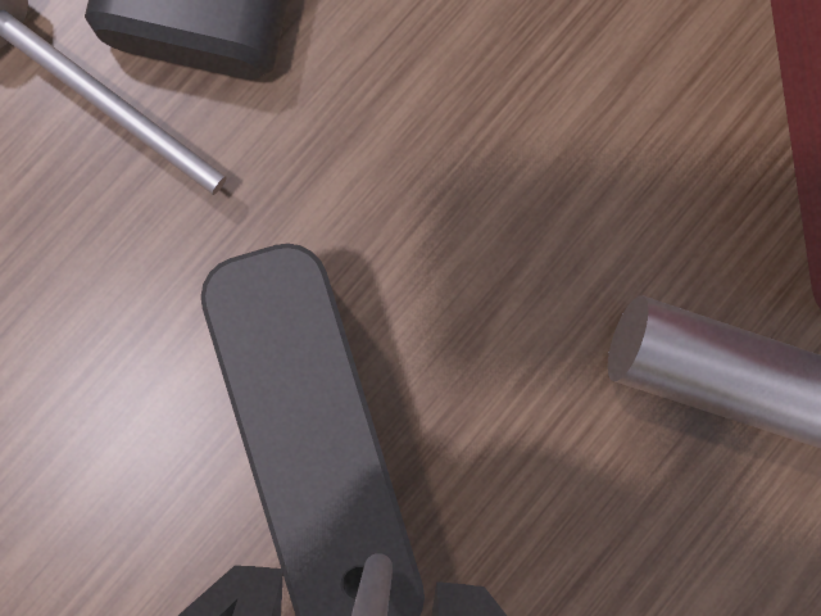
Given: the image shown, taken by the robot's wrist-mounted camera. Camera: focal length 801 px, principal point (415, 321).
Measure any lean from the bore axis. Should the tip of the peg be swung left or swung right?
It should be swung left.

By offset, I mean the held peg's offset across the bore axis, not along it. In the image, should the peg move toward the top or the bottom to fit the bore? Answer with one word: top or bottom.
bottom

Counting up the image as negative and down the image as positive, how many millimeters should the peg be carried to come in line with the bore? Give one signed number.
+4.3 mm

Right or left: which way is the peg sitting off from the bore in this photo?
right
